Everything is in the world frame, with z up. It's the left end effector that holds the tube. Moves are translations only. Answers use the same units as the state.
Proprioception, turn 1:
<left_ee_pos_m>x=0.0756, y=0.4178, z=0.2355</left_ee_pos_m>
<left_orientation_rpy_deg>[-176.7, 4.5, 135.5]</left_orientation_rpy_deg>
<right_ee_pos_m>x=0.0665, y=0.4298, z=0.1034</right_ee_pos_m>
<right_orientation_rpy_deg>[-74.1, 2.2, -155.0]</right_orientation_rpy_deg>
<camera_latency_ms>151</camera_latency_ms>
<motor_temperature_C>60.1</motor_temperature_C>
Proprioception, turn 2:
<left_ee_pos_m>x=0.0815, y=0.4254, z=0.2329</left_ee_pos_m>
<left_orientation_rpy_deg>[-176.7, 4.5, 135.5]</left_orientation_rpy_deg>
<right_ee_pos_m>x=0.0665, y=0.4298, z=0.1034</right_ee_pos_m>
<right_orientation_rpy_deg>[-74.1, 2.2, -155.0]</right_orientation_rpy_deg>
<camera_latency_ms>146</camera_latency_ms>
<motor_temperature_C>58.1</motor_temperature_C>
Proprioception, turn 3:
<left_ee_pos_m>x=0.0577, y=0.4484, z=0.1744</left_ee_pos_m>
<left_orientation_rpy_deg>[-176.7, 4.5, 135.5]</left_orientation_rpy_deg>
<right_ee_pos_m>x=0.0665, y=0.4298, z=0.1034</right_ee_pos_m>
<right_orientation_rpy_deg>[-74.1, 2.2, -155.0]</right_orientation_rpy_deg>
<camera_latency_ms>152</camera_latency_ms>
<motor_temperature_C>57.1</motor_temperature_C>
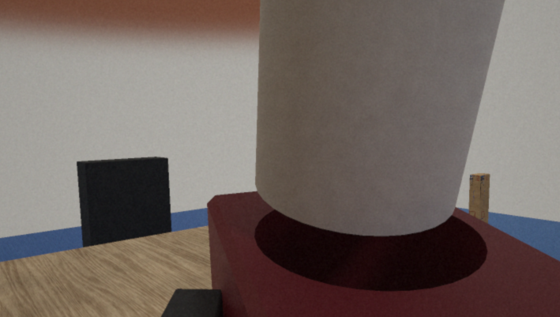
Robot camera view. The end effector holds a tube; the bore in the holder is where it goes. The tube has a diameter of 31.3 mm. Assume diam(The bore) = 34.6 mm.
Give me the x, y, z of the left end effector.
x=0.0577, y=0.4484, z=0.1744

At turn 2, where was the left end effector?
x=0.0815, y=0.4254, z=0.2329

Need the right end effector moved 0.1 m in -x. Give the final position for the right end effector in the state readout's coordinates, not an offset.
x=-0.0335, y=0.4298, z=0.1034
